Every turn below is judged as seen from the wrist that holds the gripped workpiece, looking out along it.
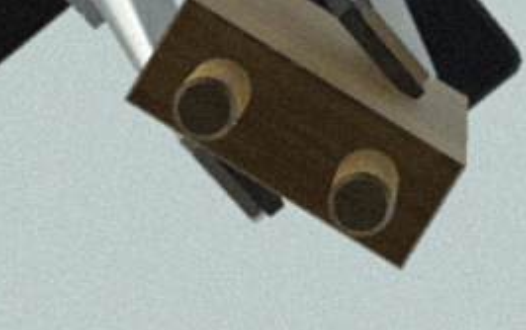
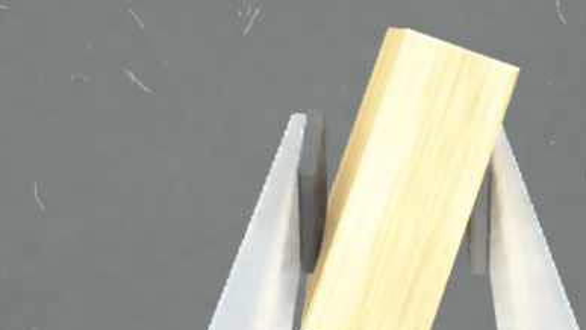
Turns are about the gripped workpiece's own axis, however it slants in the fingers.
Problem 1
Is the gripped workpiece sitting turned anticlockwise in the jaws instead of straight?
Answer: No
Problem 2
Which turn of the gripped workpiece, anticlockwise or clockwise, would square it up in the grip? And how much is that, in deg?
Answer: Anticlockwise, 19°
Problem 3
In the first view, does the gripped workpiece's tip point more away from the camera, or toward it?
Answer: Toward
